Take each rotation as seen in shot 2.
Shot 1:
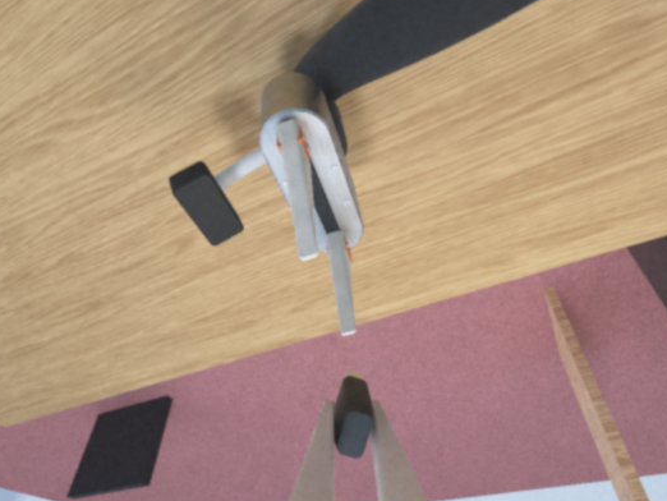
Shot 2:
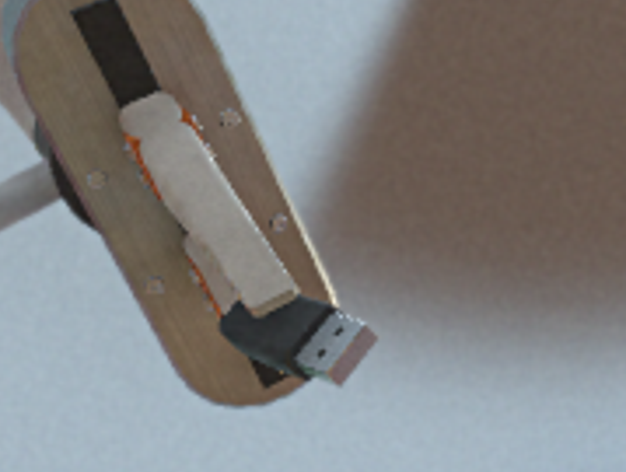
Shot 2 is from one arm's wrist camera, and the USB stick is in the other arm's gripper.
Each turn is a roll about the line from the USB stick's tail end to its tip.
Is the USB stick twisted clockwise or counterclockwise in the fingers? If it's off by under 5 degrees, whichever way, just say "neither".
Counterclockwise
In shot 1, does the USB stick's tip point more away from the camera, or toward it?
Away
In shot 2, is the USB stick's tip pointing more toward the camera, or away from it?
Toward
